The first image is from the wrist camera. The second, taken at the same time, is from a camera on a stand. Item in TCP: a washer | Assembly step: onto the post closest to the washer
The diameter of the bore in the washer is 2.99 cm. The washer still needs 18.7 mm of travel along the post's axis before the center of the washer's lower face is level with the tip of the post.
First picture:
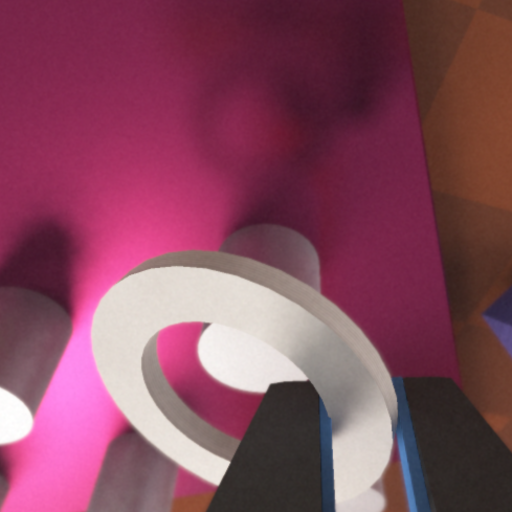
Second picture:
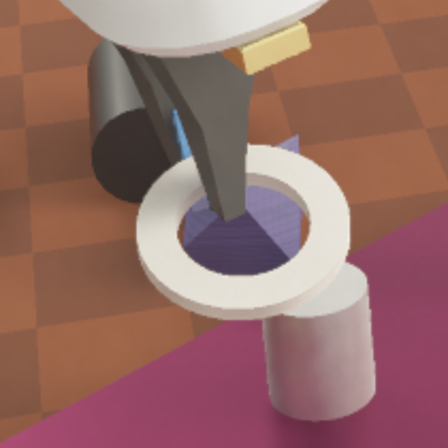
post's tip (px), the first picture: (261,354)
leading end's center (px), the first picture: (243,381)
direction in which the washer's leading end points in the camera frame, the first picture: [0.32, -0.52, 0.79]
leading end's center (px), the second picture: (243,236)
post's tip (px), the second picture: (313,287)
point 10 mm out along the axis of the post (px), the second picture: (309,248)
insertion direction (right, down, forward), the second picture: [0.06, 0.94, 0.32]
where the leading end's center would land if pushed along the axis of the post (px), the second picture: (251,309)
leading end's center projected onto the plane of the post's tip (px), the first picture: (252,296)
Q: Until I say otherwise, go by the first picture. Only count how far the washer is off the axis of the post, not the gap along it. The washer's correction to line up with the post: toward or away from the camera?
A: Away
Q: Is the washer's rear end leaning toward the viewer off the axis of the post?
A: yes
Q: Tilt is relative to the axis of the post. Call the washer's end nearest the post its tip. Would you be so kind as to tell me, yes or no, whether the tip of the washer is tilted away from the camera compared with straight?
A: Yes
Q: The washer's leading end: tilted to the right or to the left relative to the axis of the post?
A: right
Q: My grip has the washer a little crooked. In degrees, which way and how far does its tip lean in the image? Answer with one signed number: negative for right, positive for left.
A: -20°
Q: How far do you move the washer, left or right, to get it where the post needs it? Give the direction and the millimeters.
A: 2.5 mm right
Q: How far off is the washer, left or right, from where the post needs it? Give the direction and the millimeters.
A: 2.5 mm left
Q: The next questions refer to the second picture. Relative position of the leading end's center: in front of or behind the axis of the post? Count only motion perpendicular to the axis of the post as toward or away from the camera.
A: in front
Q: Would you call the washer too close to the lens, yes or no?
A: Yes
